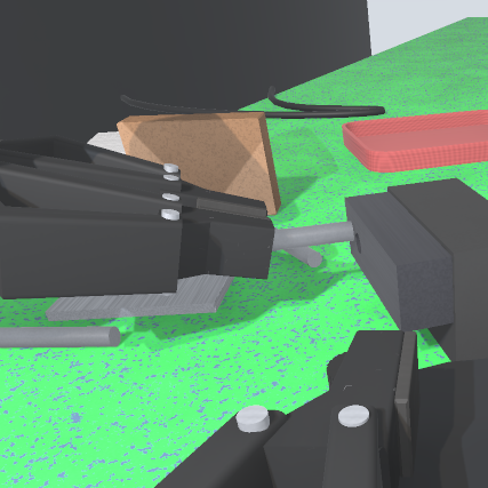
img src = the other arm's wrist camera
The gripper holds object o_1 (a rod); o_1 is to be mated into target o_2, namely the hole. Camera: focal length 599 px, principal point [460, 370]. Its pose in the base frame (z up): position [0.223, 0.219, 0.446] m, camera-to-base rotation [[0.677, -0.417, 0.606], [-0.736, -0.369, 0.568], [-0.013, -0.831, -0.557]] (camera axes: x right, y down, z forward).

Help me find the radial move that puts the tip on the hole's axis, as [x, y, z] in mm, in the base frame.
[-2.8, -5.7, -2.4]

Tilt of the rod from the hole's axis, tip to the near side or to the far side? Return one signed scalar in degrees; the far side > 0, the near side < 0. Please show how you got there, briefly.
If it were straight, the rod would be seen about 80° from end-on
It's seen about 84° from end-on
Its tail end leans 84 - 80 = 4° to the far side, so its tip points to the near side
=> -4

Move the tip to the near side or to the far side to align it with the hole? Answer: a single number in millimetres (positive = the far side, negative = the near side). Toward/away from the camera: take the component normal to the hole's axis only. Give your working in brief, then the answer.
Tip at [352, 230], hole at [358, 243]
Gap along the axis ≈ 0.4 mm
Pushed straight in, it lands at [353, 230]
Its miss has a component of 2.6 px to the far side
Scale that way ≈ 0.51 px/mm
Offset = 2.6 / 0.51 = 5.1 mm
=> -5.1

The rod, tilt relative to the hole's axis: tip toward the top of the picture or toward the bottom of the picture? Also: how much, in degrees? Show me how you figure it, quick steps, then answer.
Tip at [352, 230]
20 mm back along its center line: [294, 237]
If it were straight, that would be at [295, 239]
The difference has a component of 1.6 px toward the top of the picture
At about 2.99 px/mm, that's 1.6 / 2.99 = 0.5 mm
Its tail end leans asin(0.5 / 20) = 1° that way, so its tip points toward the bottom of the picture
=> down, 1°

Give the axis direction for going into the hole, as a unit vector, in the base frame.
[0.90, -0.43, 0.00]

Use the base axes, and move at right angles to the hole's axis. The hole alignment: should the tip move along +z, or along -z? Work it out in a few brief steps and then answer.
Move toward the bottom of the picture ≈ 4.5 mm, along [-0.16, -0.33, -0.93]
Move to the far side ≈ -5.1 mm, along [0.40, 0.84, -0.36]
z: 4.5 × -0.93 + -5.1 × -0.36 = -2.3 mm
=> -z

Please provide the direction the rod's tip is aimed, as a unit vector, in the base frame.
[0.87, -0.50, 0.00]
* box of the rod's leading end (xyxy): [350, 220, 354, 240]
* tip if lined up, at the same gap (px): [357, 243]
